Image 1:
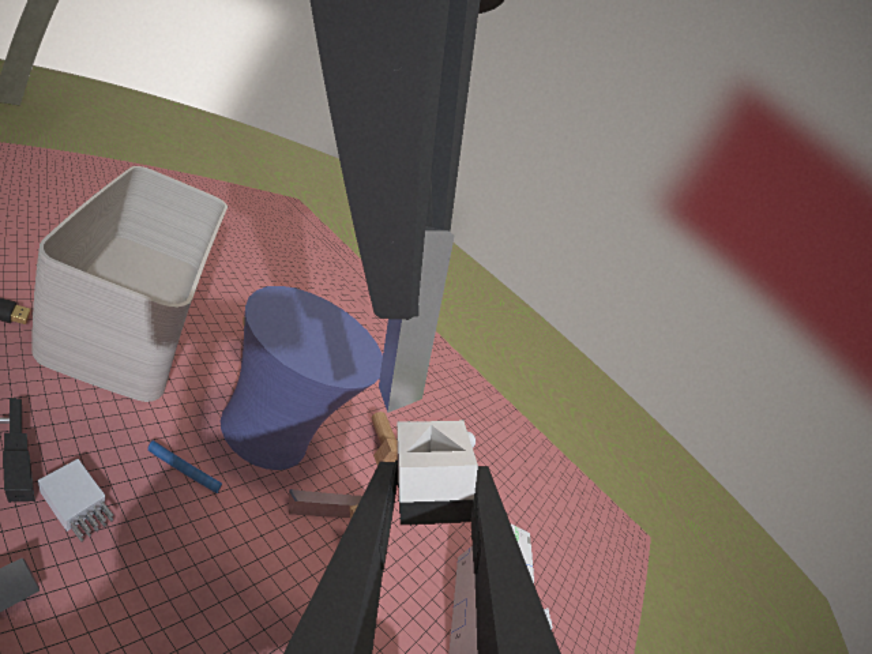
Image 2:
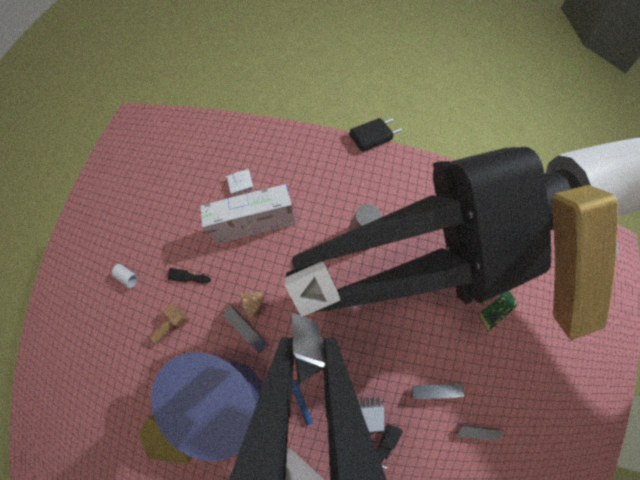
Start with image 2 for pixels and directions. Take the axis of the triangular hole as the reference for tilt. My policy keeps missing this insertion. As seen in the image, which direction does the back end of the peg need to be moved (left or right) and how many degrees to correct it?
Left, 1.7 degrees
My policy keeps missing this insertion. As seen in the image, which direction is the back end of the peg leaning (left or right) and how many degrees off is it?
Right, 1.7 degrees
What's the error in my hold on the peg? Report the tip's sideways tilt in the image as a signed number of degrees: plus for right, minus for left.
-1.7°
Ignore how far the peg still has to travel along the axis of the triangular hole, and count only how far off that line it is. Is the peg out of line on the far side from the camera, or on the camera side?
On the far side from the camera, 15.3 mm.
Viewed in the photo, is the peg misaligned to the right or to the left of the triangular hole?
Left
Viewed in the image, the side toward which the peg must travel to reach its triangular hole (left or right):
Right
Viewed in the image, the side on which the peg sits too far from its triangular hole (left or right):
Left
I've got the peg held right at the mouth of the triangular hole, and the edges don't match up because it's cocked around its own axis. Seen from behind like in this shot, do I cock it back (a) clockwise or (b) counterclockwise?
a
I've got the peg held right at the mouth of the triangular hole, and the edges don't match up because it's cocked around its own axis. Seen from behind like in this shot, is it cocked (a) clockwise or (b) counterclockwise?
b
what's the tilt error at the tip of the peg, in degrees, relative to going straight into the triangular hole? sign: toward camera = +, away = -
-8.7°
